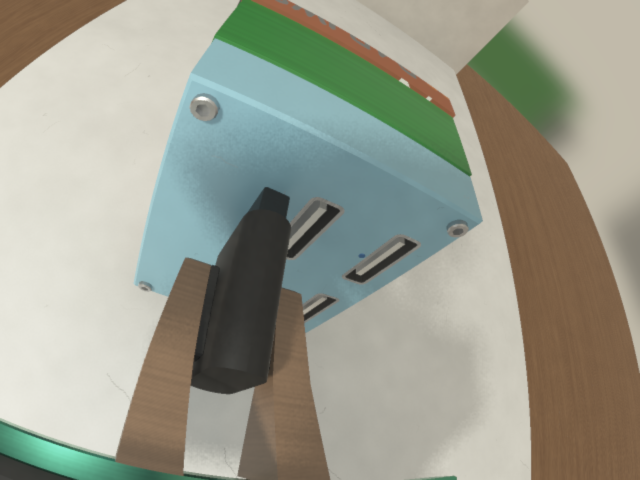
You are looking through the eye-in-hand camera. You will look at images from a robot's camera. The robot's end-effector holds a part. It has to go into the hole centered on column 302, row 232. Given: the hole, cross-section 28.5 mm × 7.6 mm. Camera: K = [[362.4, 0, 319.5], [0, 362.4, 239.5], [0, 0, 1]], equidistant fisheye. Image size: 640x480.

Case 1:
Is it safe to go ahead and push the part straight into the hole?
No. Move the part 0.0130 m right and 0.0042 m to the far side. Then guide it straight in.
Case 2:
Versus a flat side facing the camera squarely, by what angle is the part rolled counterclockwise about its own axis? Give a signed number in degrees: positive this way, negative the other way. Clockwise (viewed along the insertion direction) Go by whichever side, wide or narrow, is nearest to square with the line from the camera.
-14
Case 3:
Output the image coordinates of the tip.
(256,220)
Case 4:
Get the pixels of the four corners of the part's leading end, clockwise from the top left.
(265,185), (291,196), (250,248), (228,239)
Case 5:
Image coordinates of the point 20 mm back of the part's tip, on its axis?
(241,285)
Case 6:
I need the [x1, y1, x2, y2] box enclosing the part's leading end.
[228, 185, 291, 248]
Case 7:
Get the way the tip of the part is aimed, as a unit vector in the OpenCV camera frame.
[0.09, -0.81, 0.58]
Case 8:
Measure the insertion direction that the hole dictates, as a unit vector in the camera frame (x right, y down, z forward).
[0.06, -0.81, 0.58]
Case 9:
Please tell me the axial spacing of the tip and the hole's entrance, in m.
0.0015
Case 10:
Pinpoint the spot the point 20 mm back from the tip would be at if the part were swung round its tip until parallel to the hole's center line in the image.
(244,286)
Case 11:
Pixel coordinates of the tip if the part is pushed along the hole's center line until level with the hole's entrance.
(257,215)
